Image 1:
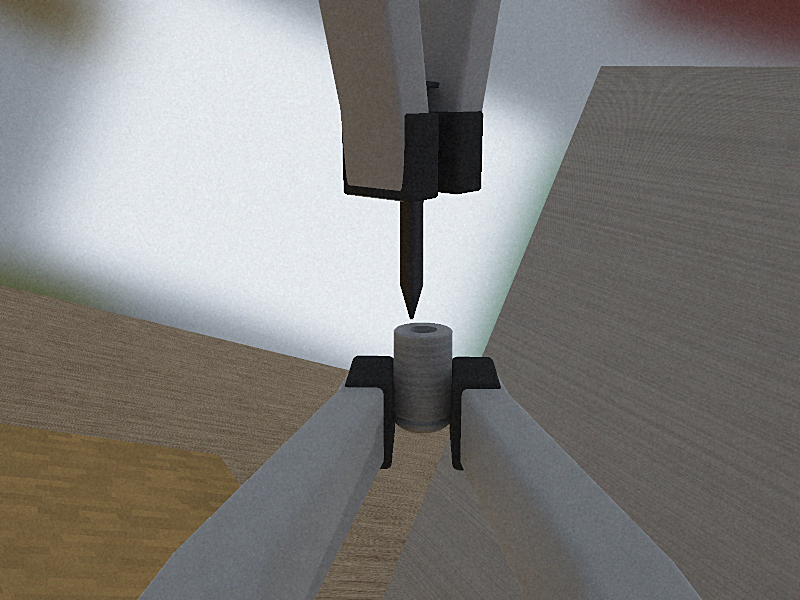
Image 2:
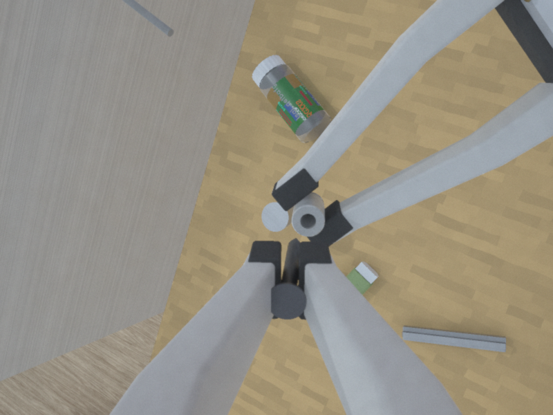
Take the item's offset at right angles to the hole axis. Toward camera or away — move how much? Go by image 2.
8 mm toward the camera.
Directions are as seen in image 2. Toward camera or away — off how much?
8 mm away from the camera.
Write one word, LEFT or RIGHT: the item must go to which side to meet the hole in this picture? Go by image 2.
RIGHT
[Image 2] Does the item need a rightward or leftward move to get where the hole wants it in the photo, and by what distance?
Rightward, 4 mm
